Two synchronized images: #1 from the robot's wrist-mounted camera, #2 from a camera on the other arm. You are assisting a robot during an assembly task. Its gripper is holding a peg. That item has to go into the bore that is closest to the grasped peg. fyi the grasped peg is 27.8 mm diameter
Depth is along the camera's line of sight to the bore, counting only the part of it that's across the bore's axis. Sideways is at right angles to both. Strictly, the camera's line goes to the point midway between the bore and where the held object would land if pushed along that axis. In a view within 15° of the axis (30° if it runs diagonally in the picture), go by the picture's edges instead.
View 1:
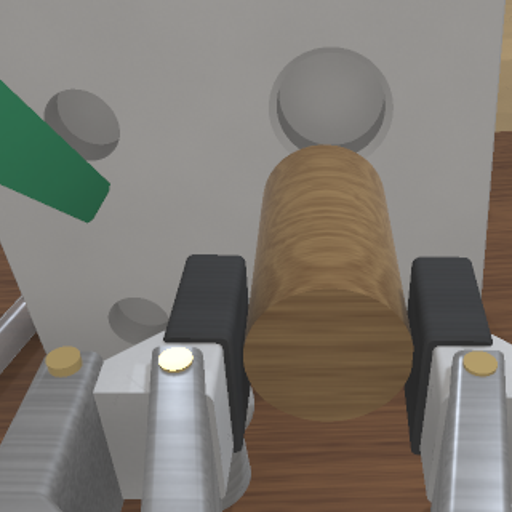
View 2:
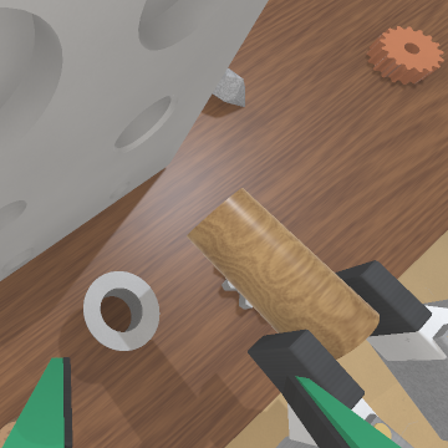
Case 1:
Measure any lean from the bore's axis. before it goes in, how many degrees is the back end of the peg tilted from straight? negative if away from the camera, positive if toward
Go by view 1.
+2°
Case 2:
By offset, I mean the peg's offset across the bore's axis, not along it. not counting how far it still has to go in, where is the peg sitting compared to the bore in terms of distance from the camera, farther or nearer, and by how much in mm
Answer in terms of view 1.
farther, 4.8 mm
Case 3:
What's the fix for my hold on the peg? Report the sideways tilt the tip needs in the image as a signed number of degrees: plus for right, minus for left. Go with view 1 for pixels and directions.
2°
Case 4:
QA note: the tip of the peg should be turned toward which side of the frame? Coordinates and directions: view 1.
Right
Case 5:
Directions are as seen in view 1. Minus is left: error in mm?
-0.7 mm
